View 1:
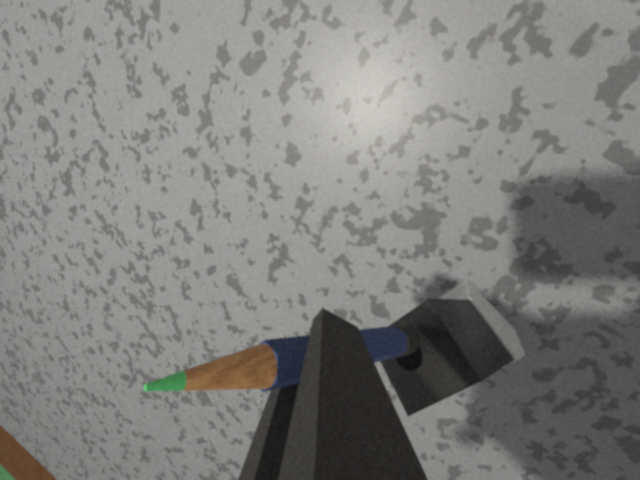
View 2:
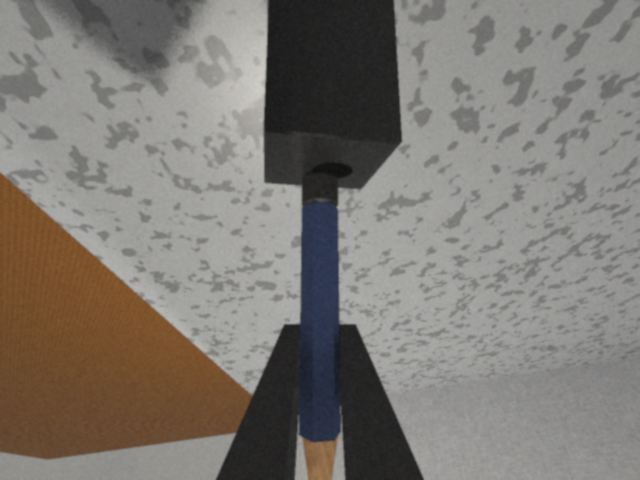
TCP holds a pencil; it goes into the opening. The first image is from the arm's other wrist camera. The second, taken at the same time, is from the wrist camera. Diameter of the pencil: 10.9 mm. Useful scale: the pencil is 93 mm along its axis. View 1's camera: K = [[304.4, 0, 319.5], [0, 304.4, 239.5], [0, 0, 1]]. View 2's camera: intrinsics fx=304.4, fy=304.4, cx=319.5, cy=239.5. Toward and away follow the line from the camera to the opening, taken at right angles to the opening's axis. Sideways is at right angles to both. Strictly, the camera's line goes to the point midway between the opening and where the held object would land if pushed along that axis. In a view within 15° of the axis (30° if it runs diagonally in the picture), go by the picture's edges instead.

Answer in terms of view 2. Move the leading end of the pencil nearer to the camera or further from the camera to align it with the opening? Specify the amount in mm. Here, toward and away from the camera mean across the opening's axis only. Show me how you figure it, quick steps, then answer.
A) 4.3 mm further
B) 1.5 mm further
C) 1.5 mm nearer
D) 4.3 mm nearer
View 2: leading end at (320, 177), opening at (332, 171)
View 1: leading end at (406, 339), opening at (407, 354)
Let g be the gap along the axis, d the offset away from view 2's camera, and s the offset to the right in view 2
s ≈ -3.6 mm
In view 2 it looks 1.9 mm out along the axis: 0.91 g + 0.41 d + 0.01 s = 1.9
In view 1 it looks -5.4 mm across the axis (down is positive): -0.91 d + 0.41 s = -5.4
Solving: g = 0.2 mm, d = 4.3 mm
Answer: D

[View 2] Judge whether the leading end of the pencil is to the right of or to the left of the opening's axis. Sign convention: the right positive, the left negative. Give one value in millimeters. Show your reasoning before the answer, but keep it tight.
Leading end at (320, 177), opening at (332, 171)
Gap along the axis ≈ 0.2 mm
Pushed straight in, it lands at (320, 177)
Its miss has a component of 12.3 px to the left
Scale that way ≈ 3.44 px/mm
Offset = 12.3 / 3.44 = 3.6 mm
Answer: -3.6
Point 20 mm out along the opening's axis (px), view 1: (380, 361)
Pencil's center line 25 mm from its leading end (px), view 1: (371, 345)
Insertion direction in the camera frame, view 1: [0.66, 0.15, 0.73]
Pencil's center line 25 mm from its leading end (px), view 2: (320, 261)
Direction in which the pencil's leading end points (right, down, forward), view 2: [0.00, -0.98, 0.20]
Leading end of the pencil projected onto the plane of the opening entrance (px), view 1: (406, 339)
